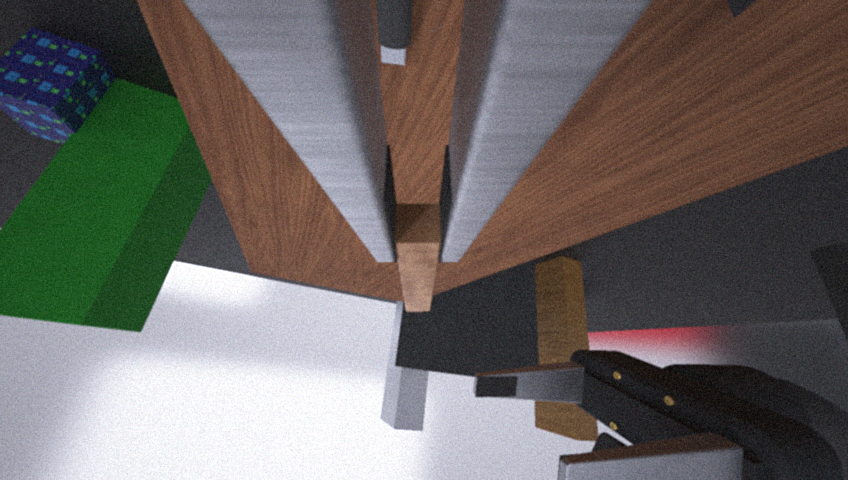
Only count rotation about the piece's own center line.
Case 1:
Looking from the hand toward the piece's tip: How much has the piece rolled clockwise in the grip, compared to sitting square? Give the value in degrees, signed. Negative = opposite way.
0

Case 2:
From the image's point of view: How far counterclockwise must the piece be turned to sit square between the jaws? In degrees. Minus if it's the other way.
0
